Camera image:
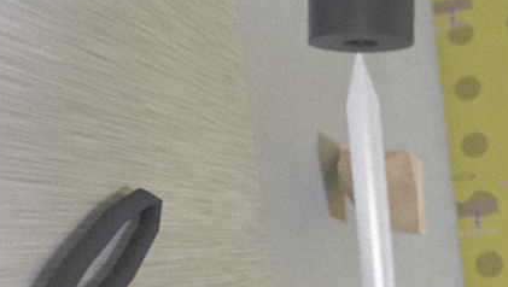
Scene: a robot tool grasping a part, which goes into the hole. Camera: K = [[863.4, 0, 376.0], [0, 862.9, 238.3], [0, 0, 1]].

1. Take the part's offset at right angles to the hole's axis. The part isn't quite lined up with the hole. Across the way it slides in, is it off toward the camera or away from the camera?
toward
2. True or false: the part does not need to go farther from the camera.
False
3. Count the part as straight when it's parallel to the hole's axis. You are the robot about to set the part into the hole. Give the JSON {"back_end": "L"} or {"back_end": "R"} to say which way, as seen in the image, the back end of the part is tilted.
{"back_end": "R"}
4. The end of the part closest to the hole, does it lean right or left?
It leans left.
